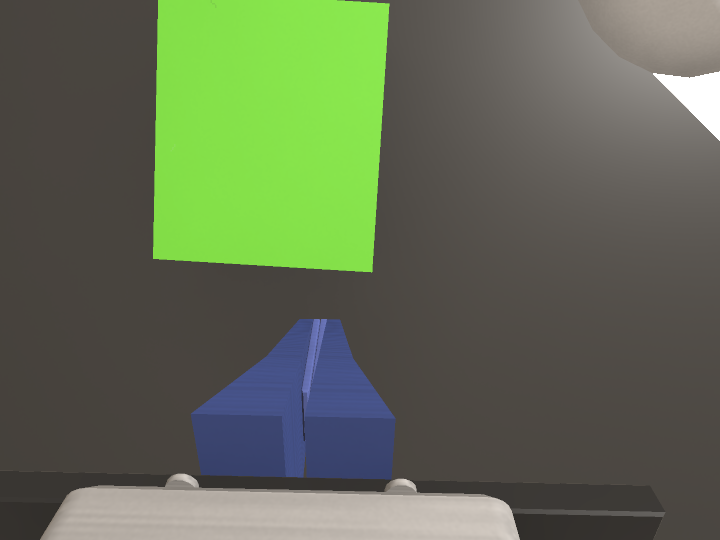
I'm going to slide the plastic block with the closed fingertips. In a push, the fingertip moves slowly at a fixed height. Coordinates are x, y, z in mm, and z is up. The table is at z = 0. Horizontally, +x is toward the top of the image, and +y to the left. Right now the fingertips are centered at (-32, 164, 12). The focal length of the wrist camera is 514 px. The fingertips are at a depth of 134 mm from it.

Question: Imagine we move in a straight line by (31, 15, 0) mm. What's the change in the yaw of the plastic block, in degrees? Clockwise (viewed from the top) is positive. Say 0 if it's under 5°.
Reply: 7
